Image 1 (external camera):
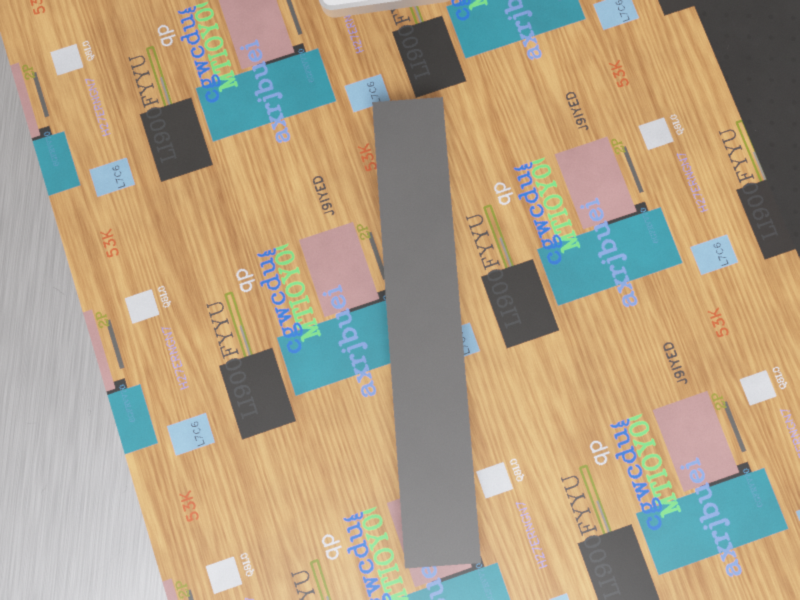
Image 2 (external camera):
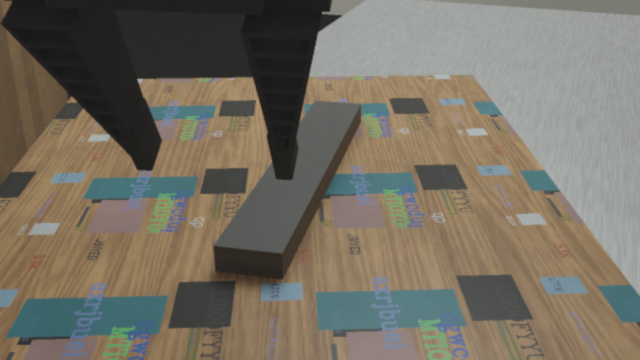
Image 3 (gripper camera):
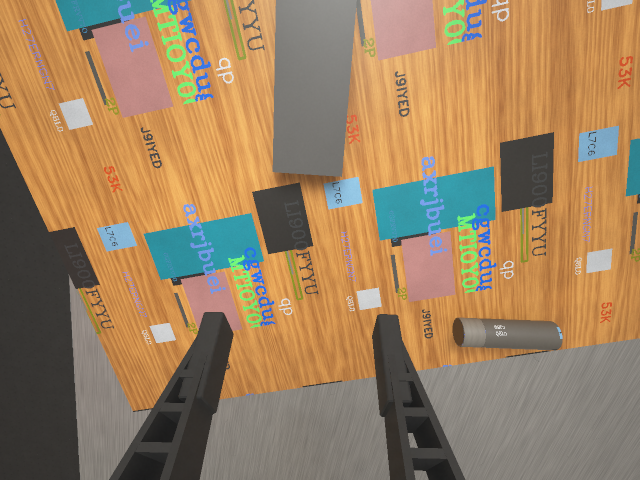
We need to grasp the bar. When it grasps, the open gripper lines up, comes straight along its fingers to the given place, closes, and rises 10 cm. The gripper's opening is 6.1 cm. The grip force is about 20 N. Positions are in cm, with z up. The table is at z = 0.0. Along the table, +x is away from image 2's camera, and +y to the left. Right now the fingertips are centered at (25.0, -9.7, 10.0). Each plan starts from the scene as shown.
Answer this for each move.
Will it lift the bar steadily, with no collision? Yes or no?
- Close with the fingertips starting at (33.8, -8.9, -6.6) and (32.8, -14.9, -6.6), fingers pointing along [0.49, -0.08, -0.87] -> No
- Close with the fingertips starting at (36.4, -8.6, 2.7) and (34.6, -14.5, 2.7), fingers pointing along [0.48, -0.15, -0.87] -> No
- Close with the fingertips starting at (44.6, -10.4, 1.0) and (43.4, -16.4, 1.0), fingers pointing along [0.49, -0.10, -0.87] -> Yes
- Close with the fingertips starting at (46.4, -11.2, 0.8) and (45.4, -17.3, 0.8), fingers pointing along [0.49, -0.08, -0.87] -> Yes
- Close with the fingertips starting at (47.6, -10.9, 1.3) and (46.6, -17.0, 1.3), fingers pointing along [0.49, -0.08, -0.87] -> Yes
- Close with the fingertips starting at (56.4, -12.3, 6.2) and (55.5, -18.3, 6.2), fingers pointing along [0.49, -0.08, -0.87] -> No
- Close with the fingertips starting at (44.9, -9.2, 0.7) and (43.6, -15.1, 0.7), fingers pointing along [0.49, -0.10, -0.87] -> No
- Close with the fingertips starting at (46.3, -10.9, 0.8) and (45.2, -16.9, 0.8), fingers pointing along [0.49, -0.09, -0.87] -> Yes
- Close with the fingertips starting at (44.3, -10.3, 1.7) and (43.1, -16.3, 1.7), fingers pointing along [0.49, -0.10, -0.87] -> Yes
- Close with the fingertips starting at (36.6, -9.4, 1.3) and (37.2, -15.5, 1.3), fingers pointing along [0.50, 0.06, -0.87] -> No
